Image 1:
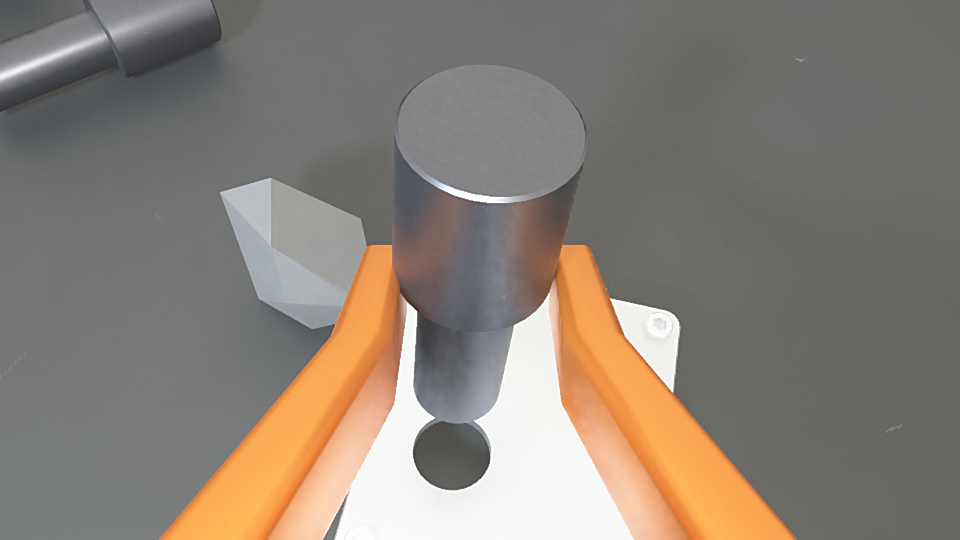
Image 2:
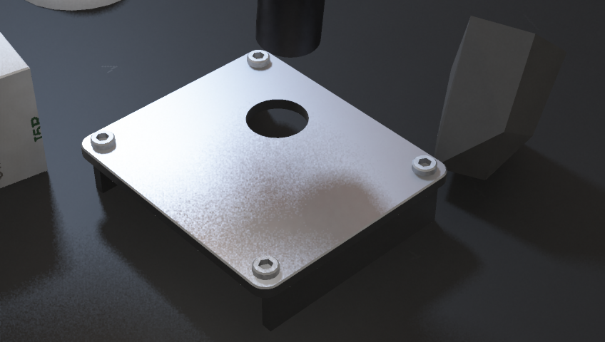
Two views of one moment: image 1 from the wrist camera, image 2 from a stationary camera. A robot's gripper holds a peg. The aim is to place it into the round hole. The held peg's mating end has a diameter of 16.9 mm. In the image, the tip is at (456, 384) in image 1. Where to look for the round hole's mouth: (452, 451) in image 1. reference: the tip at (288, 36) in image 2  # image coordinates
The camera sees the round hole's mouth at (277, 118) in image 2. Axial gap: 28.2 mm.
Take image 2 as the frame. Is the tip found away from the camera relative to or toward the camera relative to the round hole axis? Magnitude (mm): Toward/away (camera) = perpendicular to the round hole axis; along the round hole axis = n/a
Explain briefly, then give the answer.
Image 2: tip at (288, 36), round hole at (277, 118)
Image 1: tip at (456, 384), round hole at (452, 451)
Let g be the gap along the axis, d the offset away from image 2's camera, and s the offset to the right in image 2
s ≈ 3.2 mm
In image 2 it looks 21.0 mm out along the axis: 0.79 g + 0.62 d = 21.0
In image 1 it looks 12.8 mm out along the axis: 0.33 g - 0.63 d + 0.7 s = 12.8
Solving: g = 28.2 mm, d = -2.0 mm
So: toward, 2.0 mm
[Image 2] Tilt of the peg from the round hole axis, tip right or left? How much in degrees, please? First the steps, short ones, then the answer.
Tip at (288, 36)
10 mm back along its center line: (290, 5)
If it were straight, that would be at (287, 3)
The difference has a component of 2.8 px right
At about 3.96 px/mm, that's 2.8 / 3.96 = 0.7 mm
Its top leans asin(0.7 / 10) = 4° that way, so its tip points left
So: left, 4 deg
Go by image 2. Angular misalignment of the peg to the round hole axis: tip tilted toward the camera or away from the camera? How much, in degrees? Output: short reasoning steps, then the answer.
Tip at (288, 36)
10 mm back along its center line: (290, 5)
If it were straight, that would be at (287, 3)
The difference has a component of 1.7 px toward the camera
At about 2.16 px/mm, that's 1.7 / 2.16 = 0.8 mm
Its top leans asin(0.8 / 10) = 5° that way, so its tip points away from the camera
So: away, 5 deg
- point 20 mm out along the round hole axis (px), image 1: (456, 417)
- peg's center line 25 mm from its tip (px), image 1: (466, 311)
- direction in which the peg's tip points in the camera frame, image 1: [-0.09, 0.60, 0.80]
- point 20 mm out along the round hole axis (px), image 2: (276, 58)
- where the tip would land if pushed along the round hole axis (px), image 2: (288, 122)
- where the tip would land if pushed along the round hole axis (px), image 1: (450, 435)
